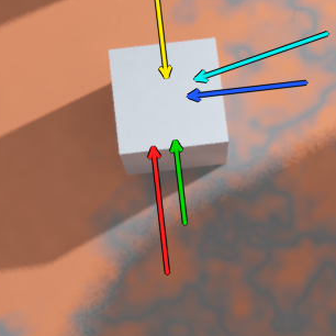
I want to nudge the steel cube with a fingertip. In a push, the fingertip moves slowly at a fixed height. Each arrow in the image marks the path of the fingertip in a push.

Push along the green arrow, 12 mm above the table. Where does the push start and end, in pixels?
From (184, 223) to (175, 141)

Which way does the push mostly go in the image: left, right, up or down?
up

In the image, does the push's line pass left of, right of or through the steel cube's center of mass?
Through it

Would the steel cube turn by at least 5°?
No.
